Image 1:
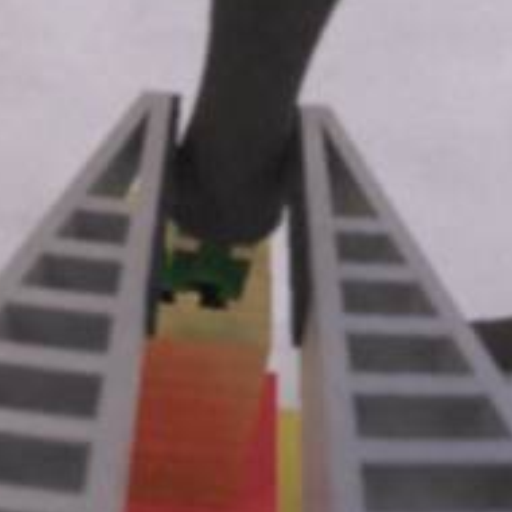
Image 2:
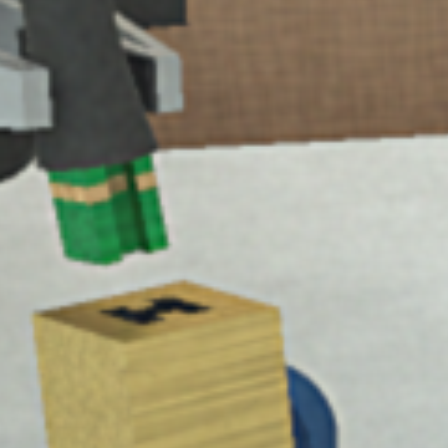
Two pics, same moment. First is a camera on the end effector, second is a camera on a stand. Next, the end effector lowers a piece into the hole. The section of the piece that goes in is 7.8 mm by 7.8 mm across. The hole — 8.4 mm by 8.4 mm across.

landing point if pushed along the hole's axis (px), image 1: [198, 307]
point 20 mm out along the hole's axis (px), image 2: [135, 121]
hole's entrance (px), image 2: [155, 310]

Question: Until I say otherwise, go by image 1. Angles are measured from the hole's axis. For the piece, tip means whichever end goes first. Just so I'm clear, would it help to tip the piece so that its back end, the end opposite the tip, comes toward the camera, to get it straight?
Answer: No

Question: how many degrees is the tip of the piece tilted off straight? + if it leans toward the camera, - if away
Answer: -3°

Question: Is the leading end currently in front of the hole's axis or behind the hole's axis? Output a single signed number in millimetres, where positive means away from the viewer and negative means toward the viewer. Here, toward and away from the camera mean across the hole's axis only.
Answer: -4.2

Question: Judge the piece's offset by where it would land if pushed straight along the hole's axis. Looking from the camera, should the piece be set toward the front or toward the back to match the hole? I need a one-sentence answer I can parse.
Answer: It should be set toward the back.
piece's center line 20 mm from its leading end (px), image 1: [240, 126]

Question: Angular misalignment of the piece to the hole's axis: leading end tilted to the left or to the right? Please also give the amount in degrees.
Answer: 4 deg left
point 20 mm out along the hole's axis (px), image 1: [208, 136]
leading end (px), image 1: [204, 270]
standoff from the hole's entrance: 5.6 mm
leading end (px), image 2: [117, 254]
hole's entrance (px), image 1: [189, 278]
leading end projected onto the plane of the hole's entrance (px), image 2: [123, 306]
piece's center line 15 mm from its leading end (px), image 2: [89, 113]

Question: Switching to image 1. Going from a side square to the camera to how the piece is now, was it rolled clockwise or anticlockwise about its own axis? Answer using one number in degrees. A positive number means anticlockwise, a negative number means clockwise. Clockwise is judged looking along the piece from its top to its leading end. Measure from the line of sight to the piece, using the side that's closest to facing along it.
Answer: 7

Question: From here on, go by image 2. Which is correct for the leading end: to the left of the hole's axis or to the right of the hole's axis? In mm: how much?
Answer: 3.2 mm left

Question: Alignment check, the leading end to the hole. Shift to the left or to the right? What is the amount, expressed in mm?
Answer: 3.2 mm right

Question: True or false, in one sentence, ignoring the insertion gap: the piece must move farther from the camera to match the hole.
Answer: False, it must not move farther from the camera.
